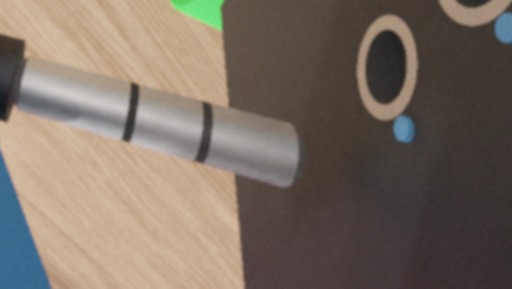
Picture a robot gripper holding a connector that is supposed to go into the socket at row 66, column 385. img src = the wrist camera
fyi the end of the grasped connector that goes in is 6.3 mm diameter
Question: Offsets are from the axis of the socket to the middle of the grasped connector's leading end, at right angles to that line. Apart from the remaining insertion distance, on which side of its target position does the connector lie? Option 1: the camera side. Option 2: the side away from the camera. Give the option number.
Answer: 2

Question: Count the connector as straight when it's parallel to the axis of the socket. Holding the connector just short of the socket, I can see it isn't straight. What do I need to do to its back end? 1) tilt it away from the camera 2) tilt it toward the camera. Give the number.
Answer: 2

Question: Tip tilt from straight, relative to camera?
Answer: 3° toward the camera.

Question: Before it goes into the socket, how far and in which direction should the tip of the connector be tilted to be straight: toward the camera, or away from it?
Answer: 3° away from the camera

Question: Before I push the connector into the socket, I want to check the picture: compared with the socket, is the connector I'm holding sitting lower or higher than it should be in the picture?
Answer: lower

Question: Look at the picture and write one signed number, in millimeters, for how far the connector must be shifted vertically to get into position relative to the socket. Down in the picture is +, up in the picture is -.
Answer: -10 mm

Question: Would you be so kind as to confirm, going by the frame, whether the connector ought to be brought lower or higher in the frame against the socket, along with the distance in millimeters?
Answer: Higher, 10 mm
